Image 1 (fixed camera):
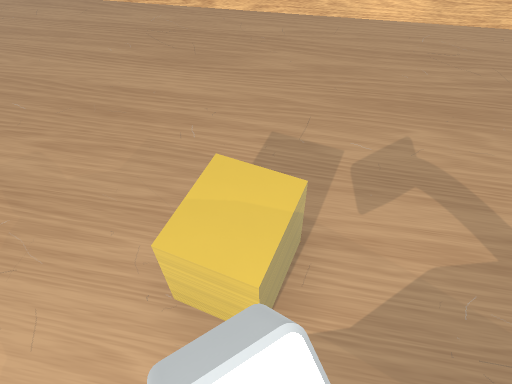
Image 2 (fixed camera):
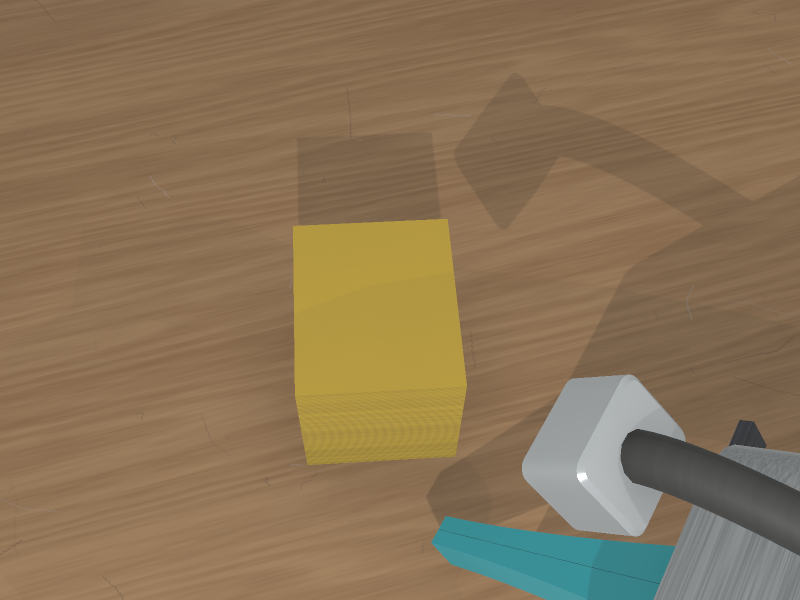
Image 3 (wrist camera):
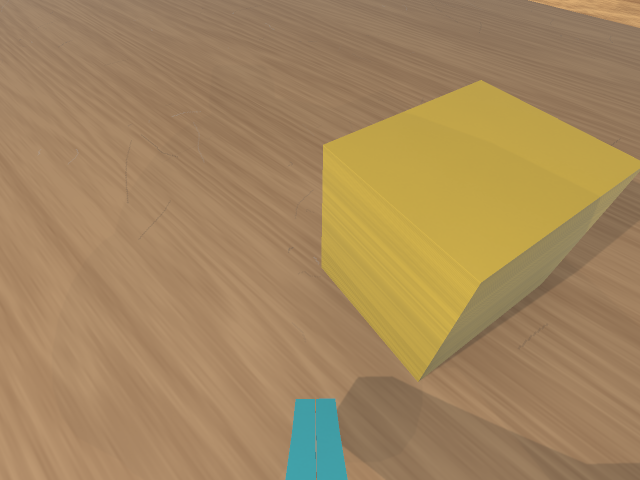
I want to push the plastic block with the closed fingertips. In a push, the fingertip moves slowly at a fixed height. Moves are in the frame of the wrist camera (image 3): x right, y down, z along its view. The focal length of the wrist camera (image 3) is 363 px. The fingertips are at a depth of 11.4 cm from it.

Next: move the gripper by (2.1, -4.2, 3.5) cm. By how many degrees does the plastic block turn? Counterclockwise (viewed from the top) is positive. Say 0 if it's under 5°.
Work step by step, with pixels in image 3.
The push goes from (315, 417) to (367, 273).
In image 3, it goes mostly up.
The center of mass is at (450, 226). Projected to the push's height, it's at (437, 257).
The push's line passes left of the center of mass.
Pushing up, left of the center of mass, turns it clockwise.
Answer: -13

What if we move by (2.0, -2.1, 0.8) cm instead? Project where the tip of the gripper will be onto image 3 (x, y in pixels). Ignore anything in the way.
(374, 345)
